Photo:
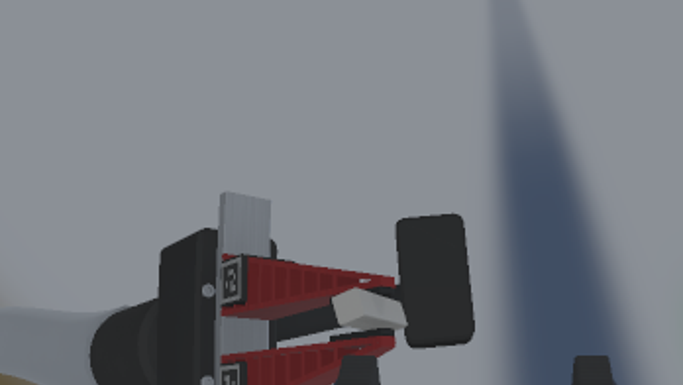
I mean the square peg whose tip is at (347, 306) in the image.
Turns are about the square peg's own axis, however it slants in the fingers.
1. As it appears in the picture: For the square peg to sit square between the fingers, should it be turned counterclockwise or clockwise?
clockwise

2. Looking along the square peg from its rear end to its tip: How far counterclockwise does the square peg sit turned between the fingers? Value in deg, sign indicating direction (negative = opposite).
-17
